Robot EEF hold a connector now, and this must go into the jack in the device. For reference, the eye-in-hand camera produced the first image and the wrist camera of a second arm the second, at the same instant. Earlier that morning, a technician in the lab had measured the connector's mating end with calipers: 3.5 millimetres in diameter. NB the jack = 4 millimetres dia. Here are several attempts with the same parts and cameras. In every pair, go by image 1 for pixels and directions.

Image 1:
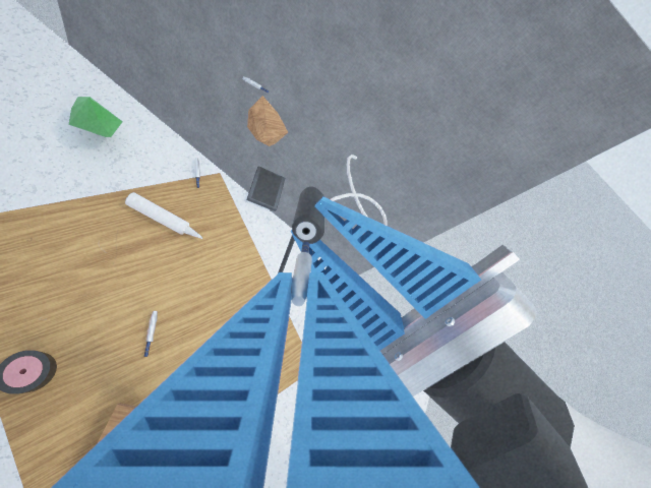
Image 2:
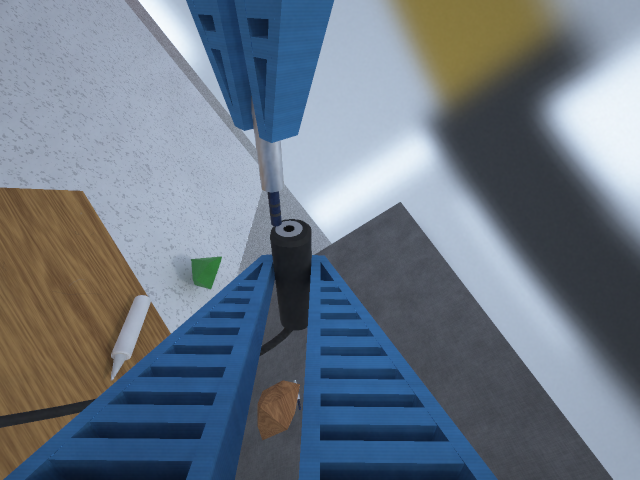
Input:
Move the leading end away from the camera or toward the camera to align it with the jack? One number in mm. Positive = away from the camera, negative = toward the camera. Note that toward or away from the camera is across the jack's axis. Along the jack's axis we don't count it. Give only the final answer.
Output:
-4.9
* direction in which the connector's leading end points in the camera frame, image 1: [0.00, -0.45, 0.89]

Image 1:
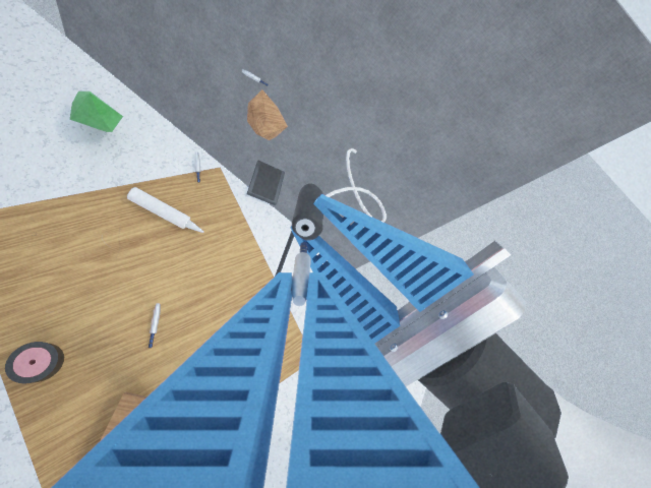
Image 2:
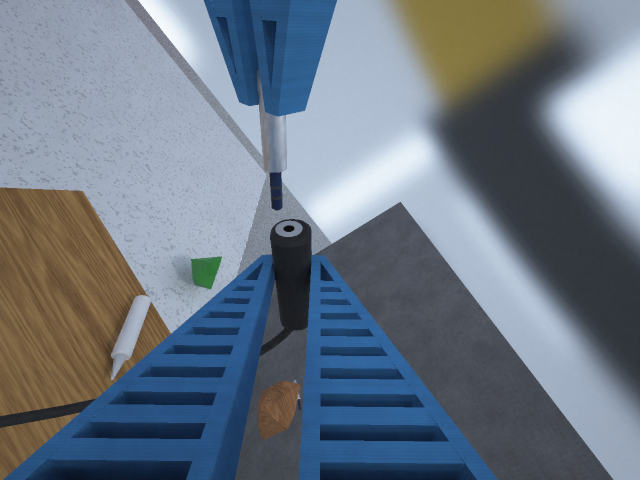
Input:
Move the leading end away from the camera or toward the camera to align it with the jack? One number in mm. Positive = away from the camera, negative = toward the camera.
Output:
-4.0
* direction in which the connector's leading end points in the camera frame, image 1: [-0.03, -0.45, 0.89]

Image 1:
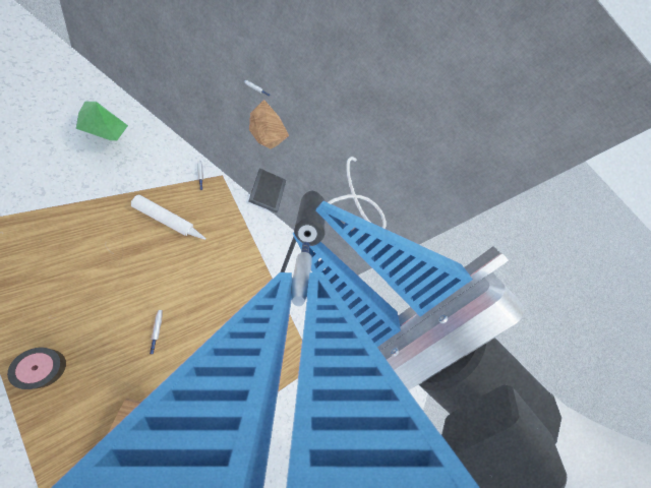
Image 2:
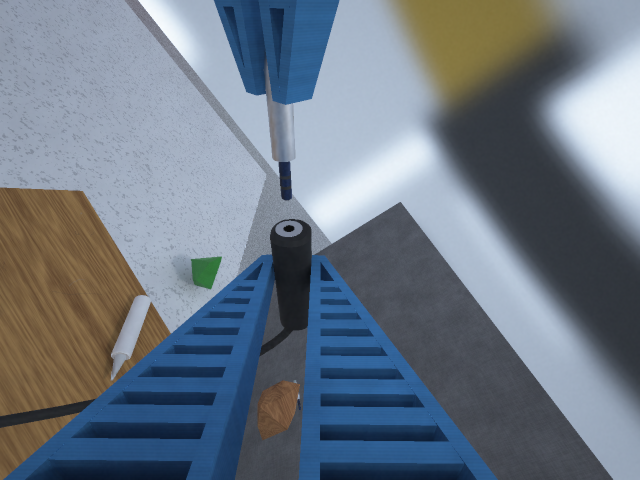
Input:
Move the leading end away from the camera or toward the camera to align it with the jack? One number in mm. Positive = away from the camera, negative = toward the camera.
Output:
0.0
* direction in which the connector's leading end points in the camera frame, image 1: [0.00, -0.45, 0.89]

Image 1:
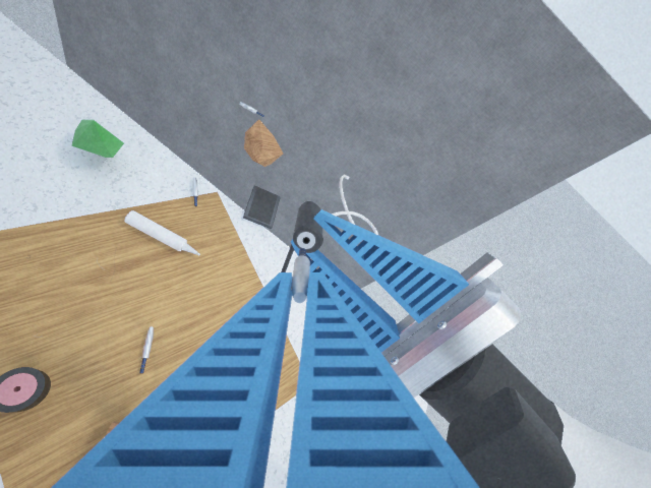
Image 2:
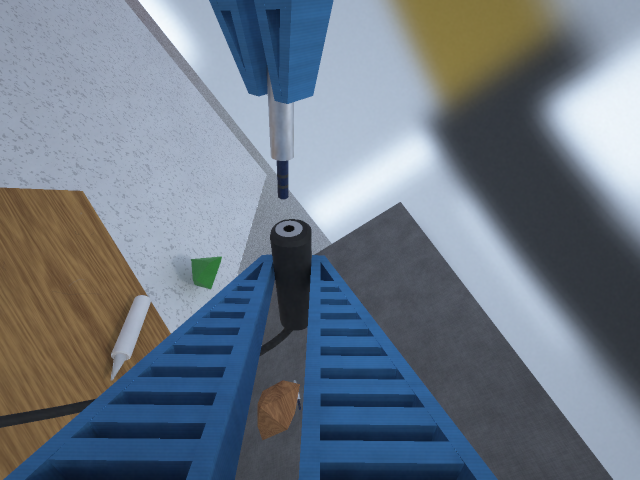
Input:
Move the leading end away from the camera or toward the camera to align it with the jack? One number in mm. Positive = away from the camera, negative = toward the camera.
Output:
-0.6
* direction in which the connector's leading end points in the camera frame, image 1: [-0.05, -0.35, 0.94]
